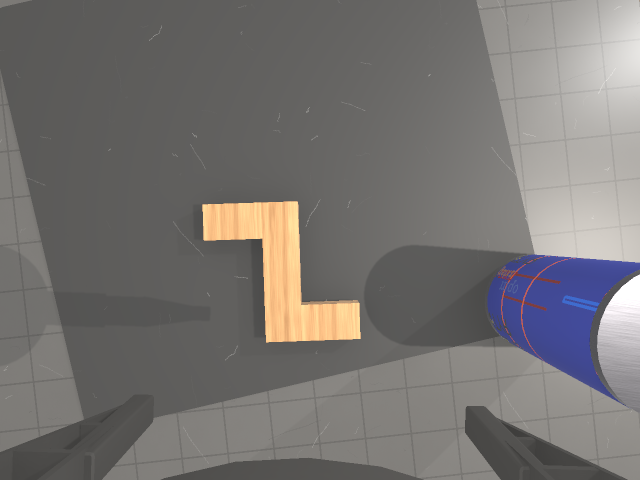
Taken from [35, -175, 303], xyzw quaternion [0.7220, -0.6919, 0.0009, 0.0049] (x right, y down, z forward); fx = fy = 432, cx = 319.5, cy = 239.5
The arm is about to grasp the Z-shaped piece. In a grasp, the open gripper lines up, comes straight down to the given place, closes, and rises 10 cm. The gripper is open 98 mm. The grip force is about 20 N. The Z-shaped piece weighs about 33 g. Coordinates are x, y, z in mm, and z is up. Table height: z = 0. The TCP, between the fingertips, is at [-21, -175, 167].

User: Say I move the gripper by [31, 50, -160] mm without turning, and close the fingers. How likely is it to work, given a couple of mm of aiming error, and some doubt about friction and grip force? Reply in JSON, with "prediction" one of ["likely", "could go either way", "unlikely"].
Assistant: {"prediction": "likely"}

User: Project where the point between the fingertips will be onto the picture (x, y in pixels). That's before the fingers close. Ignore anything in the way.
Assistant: [241, 271]

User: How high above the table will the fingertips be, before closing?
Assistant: 7 mm

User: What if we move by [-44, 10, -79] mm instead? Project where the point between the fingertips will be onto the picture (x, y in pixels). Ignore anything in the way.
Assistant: [288, 437]

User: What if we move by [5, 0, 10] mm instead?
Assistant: [310, 409]
